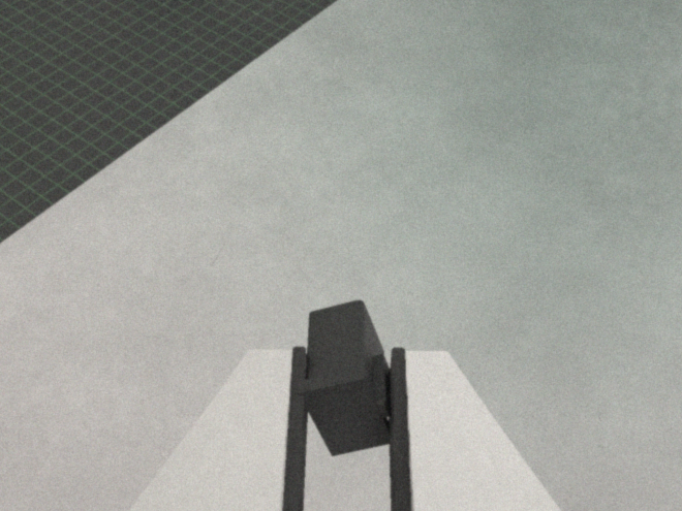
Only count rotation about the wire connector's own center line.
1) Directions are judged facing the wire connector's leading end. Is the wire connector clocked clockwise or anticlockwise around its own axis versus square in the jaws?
clockwise
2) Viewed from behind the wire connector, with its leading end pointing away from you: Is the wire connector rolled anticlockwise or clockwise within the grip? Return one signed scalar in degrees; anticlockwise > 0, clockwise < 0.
18
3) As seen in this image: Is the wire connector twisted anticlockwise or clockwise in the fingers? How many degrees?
18 deg anticlockwise
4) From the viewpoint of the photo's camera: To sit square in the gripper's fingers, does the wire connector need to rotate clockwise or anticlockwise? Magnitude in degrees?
18 deg clockwise
